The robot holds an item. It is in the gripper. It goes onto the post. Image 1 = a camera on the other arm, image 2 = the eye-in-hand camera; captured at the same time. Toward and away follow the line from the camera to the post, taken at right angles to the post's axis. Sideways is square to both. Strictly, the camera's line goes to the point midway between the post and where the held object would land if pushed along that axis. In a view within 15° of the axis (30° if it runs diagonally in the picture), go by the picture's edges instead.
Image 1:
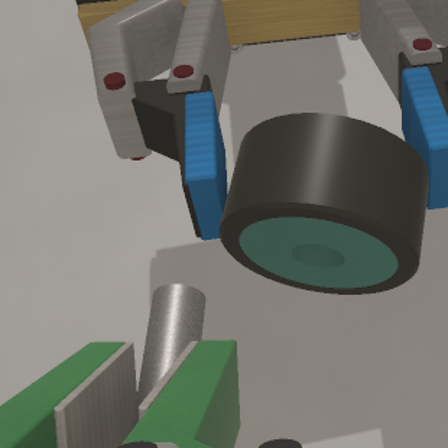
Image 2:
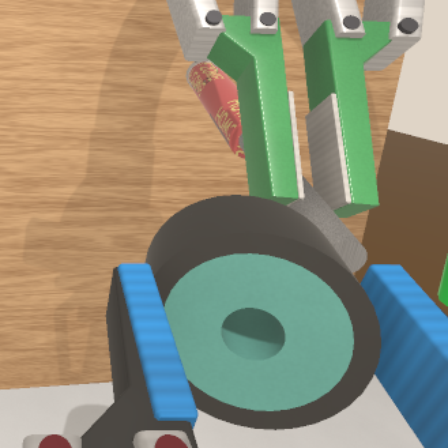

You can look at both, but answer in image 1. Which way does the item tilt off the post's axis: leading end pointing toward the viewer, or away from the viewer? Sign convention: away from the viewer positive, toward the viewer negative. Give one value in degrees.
+11
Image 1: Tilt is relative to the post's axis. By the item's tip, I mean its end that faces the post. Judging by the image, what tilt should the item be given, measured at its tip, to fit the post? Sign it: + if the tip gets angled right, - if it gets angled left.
8°
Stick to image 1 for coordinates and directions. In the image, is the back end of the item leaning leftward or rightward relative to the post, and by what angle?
Rightward, 8°
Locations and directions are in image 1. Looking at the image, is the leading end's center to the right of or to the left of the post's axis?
right
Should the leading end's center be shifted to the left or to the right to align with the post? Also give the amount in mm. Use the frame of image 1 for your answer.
left, 26.2 mm
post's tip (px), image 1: [179, 297]
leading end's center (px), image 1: [318, 256]
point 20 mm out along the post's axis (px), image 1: [190, 215]
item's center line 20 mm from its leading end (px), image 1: [334, 171]
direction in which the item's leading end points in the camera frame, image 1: [-0.14, 0.89, -0.43]
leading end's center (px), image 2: [237, 279]
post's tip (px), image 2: [343, 258]
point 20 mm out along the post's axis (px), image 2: [393, 322]
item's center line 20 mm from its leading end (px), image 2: [252, 333]
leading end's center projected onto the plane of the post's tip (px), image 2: [226, 252]
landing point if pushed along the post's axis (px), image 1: [318, 297]
